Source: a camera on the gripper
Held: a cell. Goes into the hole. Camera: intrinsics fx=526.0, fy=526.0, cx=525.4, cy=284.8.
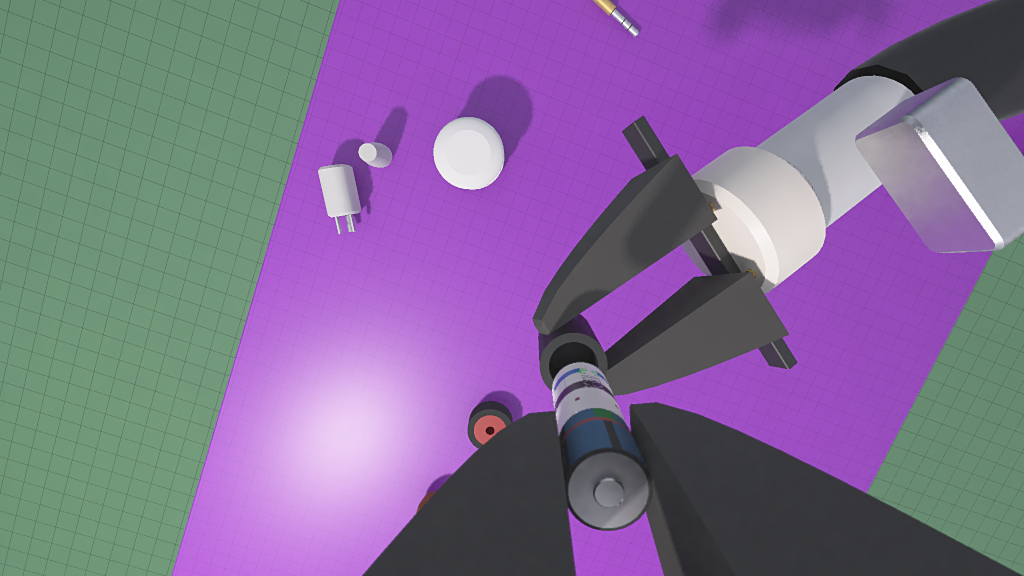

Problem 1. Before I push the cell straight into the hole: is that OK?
Yes. It's lined up and straight, so push it straight in.
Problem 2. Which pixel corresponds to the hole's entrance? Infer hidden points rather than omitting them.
(573, 366)
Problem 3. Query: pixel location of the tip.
(580, 389)
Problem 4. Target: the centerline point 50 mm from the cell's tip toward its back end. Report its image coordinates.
(599, 457)
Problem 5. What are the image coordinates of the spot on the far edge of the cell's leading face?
(587, 415)
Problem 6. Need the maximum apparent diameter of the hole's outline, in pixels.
49 px
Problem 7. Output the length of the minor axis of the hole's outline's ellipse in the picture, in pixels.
48 px
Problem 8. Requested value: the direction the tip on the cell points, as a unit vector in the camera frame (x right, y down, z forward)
[0.01, -0.12, 0.99]
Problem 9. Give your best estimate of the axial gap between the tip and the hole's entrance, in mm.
27 mm
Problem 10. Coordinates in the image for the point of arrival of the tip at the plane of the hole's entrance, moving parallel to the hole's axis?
(573, 366)
